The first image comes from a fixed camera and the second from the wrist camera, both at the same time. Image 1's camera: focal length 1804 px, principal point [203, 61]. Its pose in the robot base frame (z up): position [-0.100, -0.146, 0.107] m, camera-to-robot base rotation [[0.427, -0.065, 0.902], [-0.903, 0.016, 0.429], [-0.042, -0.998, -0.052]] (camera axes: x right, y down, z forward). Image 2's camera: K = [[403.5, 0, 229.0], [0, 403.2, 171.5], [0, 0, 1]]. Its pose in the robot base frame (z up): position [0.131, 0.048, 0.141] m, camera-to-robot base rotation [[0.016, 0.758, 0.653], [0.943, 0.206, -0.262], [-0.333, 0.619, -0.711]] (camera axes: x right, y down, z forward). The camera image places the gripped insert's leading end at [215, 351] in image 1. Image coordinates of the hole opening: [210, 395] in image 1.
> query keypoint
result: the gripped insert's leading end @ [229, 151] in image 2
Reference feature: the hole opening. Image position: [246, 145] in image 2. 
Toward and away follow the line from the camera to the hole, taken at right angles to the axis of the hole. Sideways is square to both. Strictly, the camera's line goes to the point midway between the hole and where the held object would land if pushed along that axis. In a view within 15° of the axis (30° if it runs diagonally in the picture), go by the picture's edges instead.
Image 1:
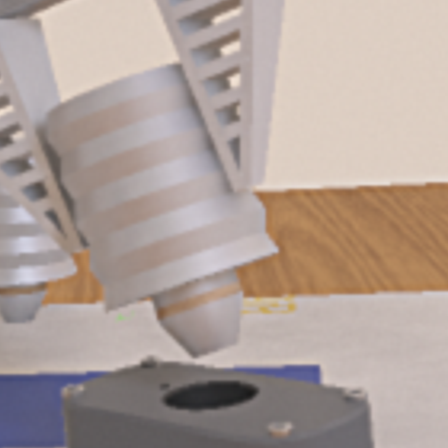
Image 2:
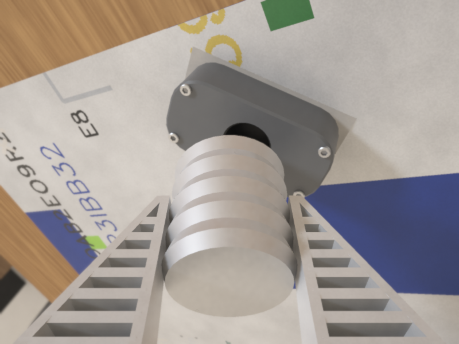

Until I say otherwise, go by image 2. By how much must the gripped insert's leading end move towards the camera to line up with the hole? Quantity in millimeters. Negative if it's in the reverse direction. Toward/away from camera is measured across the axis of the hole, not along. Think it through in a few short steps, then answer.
Image 2: tip at [229, 151], hole at [246, 145]
Image 1: tip at [215, 351], hole at [210, 395]
Let g be the gap along the axis, d the offset away from image 2's camera, and s the offset to the right in image 2
s ≈ -4.4 mm
In image 2 it looks 4.9 mm out along the axis: 0.59 g + 0.81 d + 0.02 s = 4.9
In image 1 it looks 8.5 mm out along the axis: 0.96 g + 0.18 d + 0.22 s = 8.5
Solving: g = 10.1 mm, d = -1.2 mm
So: -1.2
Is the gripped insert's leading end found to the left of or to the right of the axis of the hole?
left
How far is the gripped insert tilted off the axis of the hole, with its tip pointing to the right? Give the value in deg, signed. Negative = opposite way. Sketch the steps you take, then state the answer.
Tip at [229, 151]
50 mm back along its center line: [229, 266]
If it were straight, that would be at [172, 247]
The difference has a component of 59.4 px to the right
At about 3.62 px/mm, that's 59.4 / 3.62 = 16.4 mm
Its tail end leans asin(16.4 / 50) = 19° that way, so its tip points to the left
So: -19
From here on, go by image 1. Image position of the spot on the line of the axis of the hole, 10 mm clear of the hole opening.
[205, 347]
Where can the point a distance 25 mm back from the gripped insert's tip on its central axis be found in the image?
[175, 232]
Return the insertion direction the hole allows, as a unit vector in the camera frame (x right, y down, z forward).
[0.09, 0.99, 0.11]
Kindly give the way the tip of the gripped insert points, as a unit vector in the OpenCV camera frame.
[0.32, 0.94, -0.13]
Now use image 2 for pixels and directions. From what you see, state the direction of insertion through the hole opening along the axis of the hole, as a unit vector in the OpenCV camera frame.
[0.31, -0.57, 0.76]
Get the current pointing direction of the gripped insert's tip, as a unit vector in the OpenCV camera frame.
[0.00, -0.68, 0.73]
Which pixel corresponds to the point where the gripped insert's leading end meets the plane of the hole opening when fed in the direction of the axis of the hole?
[237, 137]
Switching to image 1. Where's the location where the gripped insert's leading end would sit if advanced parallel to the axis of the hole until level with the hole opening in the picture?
[220, 400]
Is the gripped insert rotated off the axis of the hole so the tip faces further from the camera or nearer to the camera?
nearer
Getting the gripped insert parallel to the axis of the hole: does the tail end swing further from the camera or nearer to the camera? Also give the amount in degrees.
14° nearer
